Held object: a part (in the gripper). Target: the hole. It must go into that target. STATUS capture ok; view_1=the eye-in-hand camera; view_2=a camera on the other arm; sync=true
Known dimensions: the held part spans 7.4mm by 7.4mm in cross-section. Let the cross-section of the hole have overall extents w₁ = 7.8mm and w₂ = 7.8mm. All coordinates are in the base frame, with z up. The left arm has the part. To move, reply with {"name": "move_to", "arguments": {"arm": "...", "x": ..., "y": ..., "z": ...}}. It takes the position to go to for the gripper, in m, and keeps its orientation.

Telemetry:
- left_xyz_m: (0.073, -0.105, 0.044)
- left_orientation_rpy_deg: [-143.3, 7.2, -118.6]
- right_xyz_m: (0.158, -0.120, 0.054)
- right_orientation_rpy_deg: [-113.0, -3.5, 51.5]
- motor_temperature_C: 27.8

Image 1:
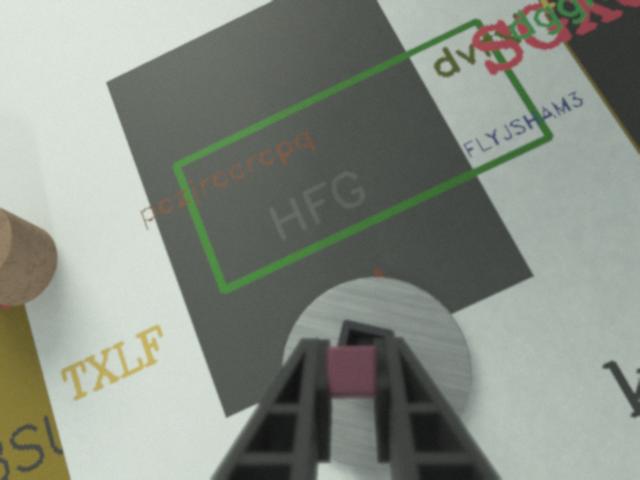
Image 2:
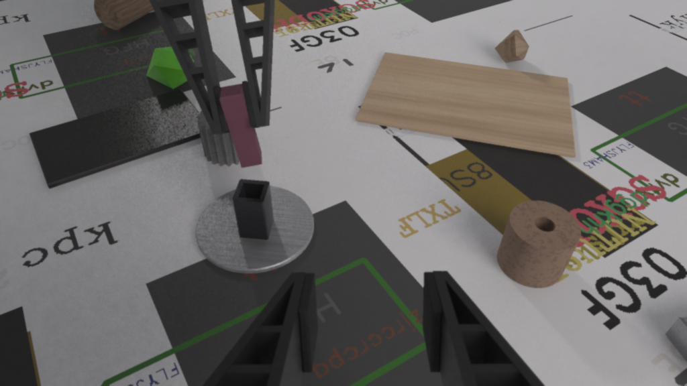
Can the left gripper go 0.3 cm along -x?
{"name": "move_to", "arguments": {"arm": "left", "x": 0.070, "y": -0.105, "z": 0.044}}
